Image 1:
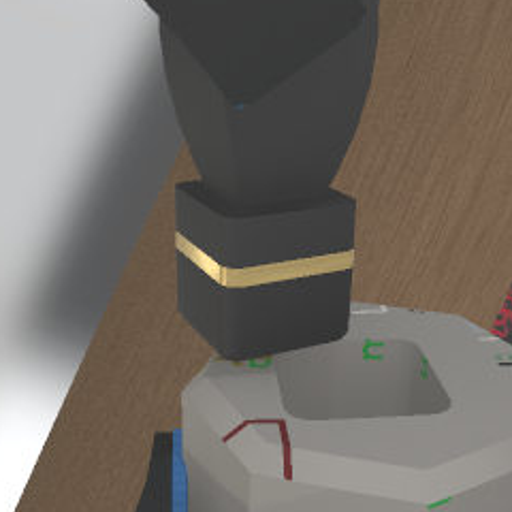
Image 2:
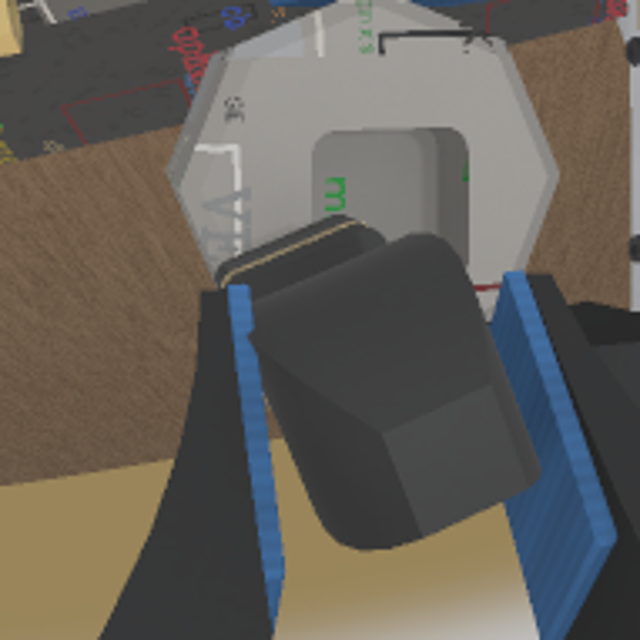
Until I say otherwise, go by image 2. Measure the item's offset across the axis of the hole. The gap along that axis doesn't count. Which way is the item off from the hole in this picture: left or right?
left
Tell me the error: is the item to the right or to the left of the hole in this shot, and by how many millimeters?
To the left, 11 millimeters
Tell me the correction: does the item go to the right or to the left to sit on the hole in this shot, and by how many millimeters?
To the right, 11 millimeters
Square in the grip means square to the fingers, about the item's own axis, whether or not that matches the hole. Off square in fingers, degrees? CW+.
-21°
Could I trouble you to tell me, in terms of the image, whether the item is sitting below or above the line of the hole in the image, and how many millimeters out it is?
Below, 11 mm
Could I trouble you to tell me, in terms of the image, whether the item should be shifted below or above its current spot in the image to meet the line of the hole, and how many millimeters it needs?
Above, 11 mm
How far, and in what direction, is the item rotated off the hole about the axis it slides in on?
21 degrees counterclockwise
